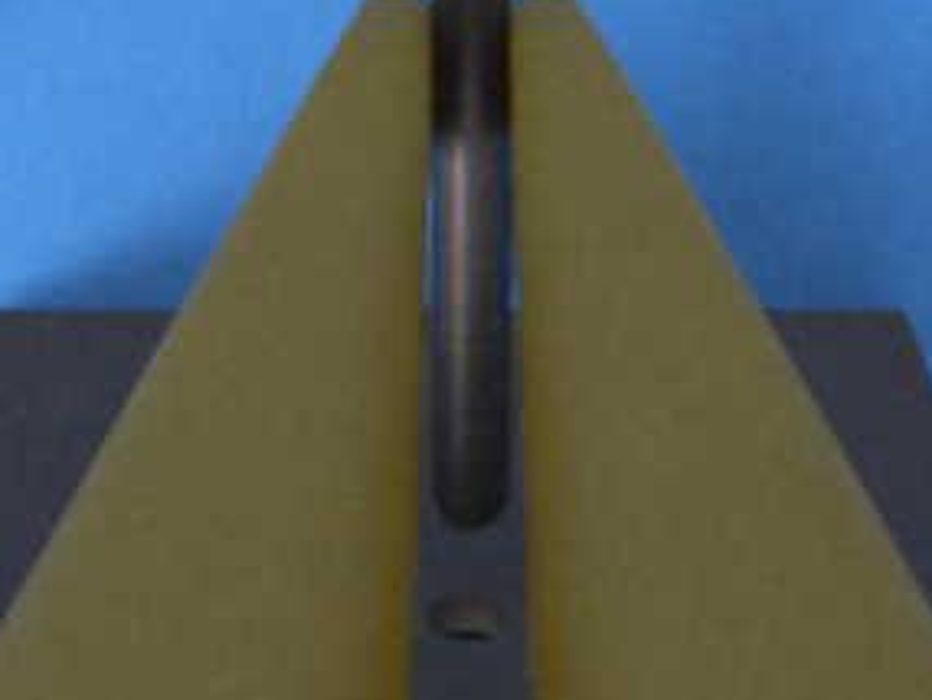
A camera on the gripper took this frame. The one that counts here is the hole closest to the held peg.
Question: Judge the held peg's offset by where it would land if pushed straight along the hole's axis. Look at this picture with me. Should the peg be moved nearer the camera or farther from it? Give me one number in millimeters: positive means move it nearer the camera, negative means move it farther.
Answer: +4.5 mm
